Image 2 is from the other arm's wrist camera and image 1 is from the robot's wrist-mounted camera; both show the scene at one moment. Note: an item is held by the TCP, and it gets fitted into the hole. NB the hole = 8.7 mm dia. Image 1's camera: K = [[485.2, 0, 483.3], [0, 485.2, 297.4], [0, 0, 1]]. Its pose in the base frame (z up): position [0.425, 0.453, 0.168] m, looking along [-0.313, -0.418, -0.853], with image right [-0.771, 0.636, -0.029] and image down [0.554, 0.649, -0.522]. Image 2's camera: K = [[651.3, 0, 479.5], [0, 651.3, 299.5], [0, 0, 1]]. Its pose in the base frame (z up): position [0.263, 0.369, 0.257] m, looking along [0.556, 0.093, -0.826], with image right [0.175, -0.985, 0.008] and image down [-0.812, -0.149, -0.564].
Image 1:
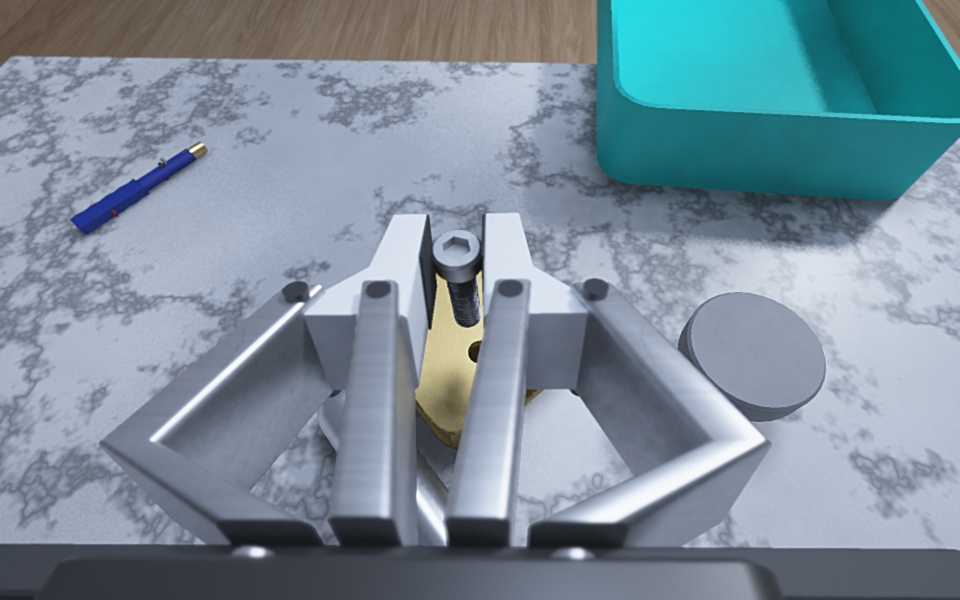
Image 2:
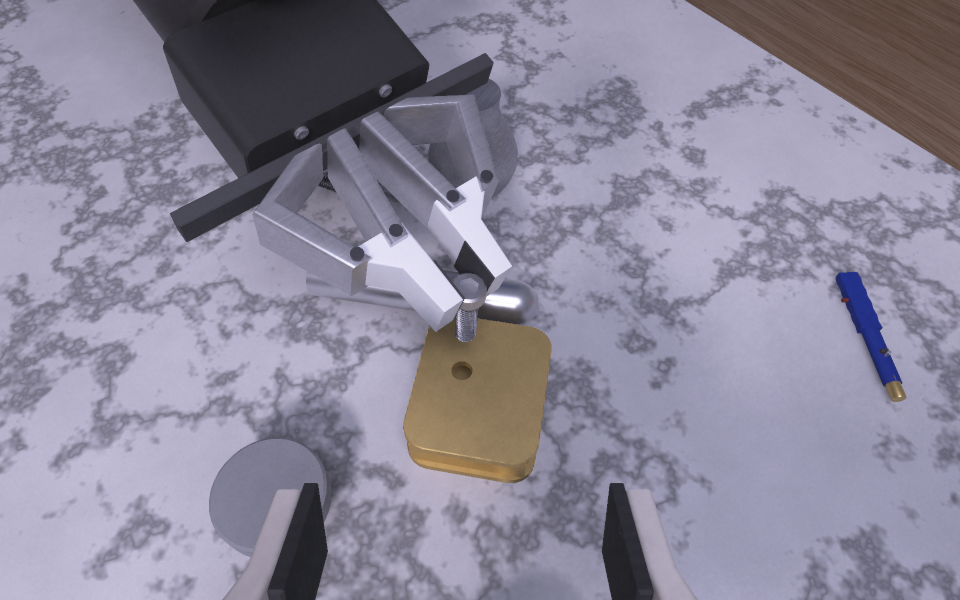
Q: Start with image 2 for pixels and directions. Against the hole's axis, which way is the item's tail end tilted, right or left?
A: right

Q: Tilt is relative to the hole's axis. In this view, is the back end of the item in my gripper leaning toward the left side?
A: No

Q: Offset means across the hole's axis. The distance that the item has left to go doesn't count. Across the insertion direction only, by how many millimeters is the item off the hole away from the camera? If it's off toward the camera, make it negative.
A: +2.3 mm
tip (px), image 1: (467, 316)
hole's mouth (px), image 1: (480, 351)
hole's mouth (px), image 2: (461, 370)
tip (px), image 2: (465, 333)
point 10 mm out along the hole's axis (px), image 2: (461, 358)
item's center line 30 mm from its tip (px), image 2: (468, 288)
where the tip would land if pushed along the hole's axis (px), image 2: (466, 365)
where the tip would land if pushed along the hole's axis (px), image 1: (472, 353)
